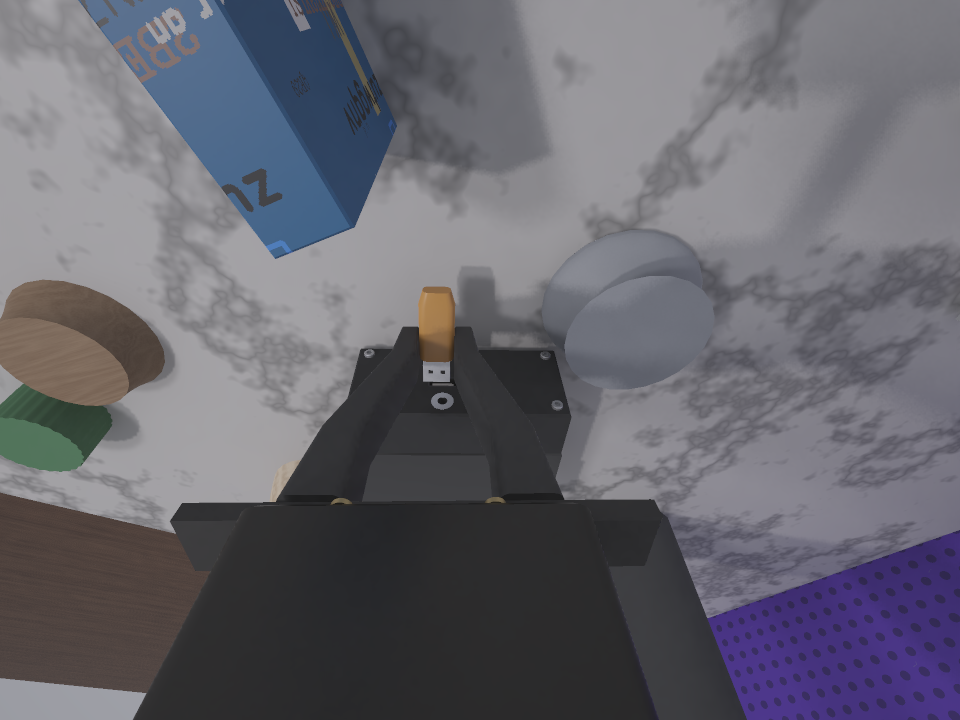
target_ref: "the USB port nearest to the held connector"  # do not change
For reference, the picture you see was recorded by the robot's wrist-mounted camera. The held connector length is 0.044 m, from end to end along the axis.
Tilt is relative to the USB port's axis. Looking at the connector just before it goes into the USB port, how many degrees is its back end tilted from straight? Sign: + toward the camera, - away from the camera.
-6°

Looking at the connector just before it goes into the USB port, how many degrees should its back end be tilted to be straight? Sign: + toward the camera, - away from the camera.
+6°

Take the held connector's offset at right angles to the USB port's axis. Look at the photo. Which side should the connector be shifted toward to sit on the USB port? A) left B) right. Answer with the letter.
B

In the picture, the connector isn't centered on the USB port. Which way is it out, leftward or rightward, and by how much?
Leftward, 2.8 mm

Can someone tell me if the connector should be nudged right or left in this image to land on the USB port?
It should be nudged right.

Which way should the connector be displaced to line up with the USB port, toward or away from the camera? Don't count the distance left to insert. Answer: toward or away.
away
